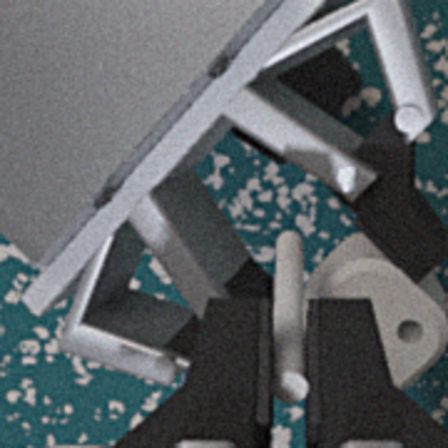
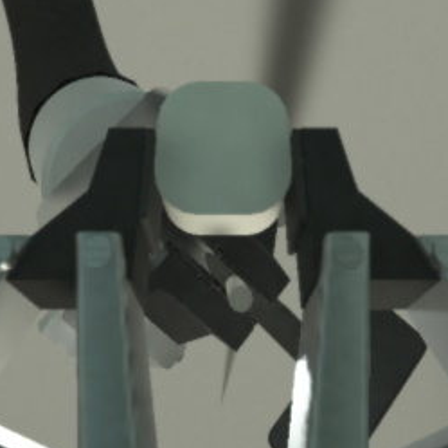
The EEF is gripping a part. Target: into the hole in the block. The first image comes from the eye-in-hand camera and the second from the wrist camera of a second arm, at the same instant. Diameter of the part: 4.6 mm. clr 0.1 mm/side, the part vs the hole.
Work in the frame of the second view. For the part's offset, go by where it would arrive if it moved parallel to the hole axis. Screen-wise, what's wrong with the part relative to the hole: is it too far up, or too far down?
It's too far down on the screen.

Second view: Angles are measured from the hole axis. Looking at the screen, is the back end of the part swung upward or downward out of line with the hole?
upward

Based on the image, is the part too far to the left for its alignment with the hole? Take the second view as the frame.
Yes

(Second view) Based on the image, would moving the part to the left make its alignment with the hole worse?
Yes

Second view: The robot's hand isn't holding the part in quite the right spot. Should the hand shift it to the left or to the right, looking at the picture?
It should shift it to the right.
